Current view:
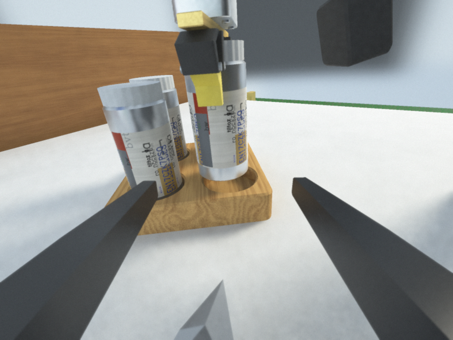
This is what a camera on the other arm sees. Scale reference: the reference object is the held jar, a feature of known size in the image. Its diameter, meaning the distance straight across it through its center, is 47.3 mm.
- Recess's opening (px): [229, 176]
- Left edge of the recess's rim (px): [203, 178]
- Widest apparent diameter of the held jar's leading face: 45 px
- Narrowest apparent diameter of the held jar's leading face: 21 px
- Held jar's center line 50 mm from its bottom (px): [219, 118]
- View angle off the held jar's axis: 62°
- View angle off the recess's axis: 60°
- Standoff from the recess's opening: 8.7 mm
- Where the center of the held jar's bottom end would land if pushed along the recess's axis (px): [224, 177]
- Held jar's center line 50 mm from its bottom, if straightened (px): [219, 118]

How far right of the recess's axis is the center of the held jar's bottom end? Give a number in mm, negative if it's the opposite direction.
-5.2
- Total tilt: 0°
